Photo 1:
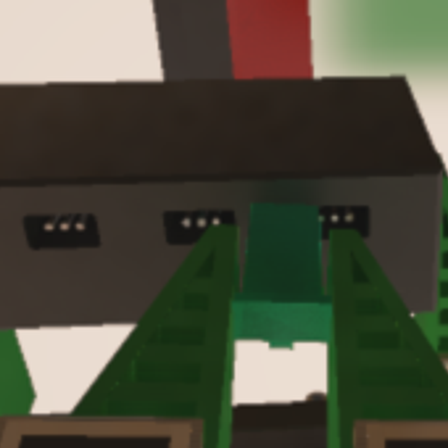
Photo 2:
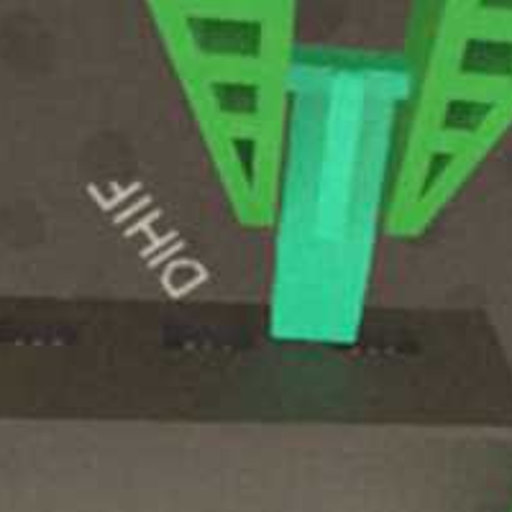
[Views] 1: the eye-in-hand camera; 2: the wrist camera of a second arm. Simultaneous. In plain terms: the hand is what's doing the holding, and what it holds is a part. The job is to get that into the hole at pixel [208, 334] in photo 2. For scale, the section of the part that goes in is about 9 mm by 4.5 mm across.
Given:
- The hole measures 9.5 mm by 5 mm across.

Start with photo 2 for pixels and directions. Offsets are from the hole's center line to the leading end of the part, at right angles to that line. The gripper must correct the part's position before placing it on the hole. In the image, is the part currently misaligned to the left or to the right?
To the right
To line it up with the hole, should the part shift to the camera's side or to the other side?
the camera's side
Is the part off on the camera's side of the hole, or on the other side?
the other side
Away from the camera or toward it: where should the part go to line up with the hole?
Toward it
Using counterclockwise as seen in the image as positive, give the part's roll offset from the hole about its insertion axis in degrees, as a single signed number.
-4.4
